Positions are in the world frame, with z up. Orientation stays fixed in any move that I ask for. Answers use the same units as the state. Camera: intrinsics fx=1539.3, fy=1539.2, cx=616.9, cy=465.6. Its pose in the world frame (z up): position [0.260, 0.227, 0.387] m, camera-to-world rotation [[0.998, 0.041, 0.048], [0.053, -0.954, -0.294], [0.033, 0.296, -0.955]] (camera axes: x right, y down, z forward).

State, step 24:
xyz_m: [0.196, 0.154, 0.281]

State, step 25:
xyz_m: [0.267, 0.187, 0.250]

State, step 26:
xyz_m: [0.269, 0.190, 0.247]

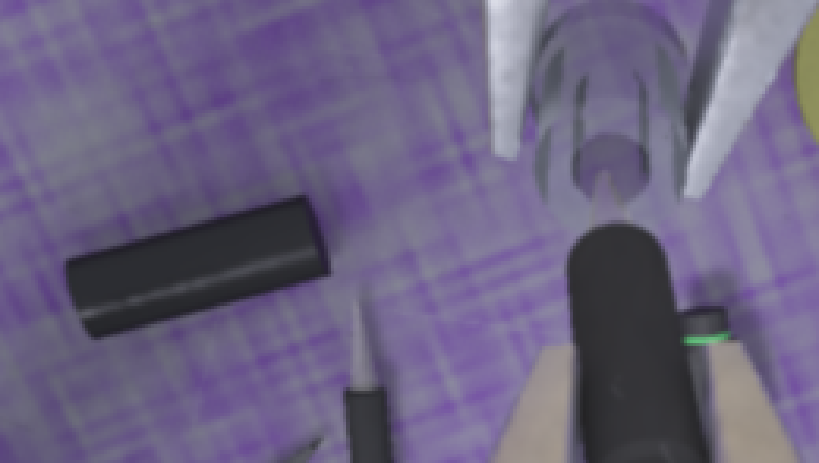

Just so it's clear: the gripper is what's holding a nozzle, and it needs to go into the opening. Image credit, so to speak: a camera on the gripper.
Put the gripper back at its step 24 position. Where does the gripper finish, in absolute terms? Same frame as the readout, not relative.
[0.196, 0.154, 0.281]

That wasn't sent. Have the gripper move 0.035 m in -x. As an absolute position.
[0.234, 0.190, 0.247]
